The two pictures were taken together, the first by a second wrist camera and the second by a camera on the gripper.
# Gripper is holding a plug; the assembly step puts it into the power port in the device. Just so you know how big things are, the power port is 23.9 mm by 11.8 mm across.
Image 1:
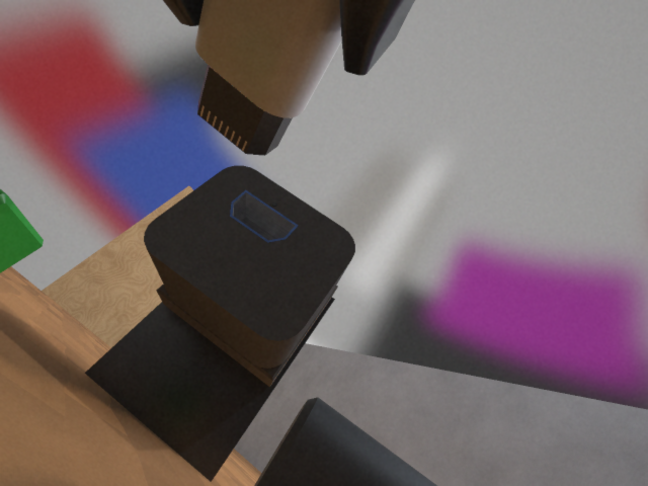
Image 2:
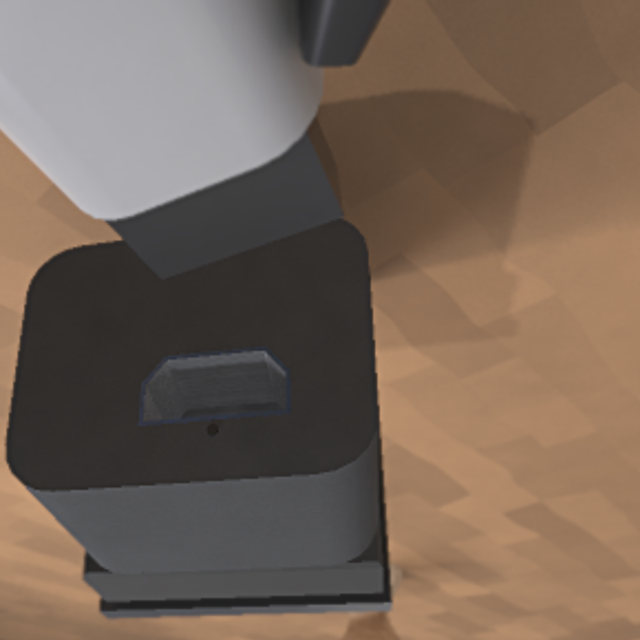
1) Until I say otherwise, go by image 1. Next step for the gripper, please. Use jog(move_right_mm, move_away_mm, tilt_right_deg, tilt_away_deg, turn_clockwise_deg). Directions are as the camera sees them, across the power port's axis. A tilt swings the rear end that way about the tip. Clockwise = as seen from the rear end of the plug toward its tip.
jog(9.2, -5.6, -16, -1, 4)
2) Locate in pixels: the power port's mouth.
(260, 218)
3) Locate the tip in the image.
(234, 127)
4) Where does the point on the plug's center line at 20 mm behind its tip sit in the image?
(257, 64)
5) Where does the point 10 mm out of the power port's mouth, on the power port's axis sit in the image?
(262, 201)
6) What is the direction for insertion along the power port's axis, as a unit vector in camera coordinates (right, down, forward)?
[-0.22, 0.54, 0.81]
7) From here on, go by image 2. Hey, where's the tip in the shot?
(244, 209)
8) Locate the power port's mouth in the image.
(214, 384)
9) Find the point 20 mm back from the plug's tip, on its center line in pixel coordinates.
(172, 99)
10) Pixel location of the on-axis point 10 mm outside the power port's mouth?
(202, 349)
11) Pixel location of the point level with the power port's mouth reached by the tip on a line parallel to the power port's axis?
(277, 371)
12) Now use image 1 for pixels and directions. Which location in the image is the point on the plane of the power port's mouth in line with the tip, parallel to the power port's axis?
(235, 205)
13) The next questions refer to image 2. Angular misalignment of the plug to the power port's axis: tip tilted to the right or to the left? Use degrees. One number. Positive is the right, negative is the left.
+15
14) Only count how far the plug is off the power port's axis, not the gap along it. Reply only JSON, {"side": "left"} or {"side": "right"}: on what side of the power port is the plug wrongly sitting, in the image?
{"side": "right"}
